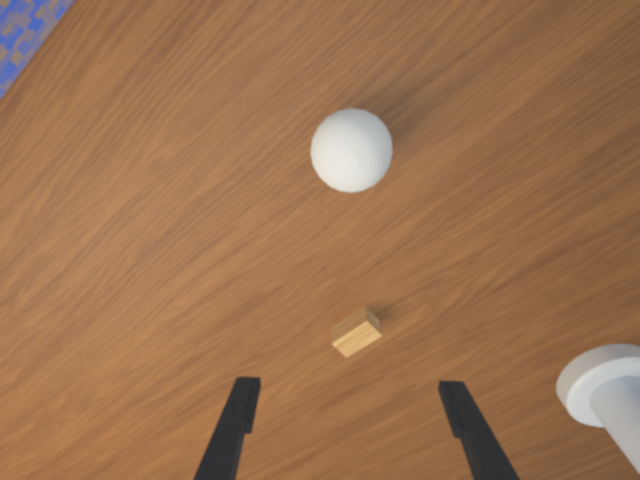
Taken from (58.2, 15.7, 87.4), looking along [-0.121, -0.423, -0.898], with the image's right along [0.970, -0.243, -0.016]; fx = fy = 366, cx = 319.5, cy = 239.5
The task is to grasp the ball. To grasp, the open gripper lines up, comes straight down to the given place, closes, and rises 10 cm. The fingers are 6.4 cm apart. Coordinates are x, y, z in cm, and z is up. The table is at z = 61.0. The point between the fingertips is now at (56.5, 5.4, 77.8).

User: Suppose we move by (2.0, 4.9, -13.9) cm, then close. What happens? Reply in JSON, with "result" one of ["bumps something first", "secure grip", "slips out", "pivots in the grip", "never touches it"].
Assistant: {"result": "secure grip"}
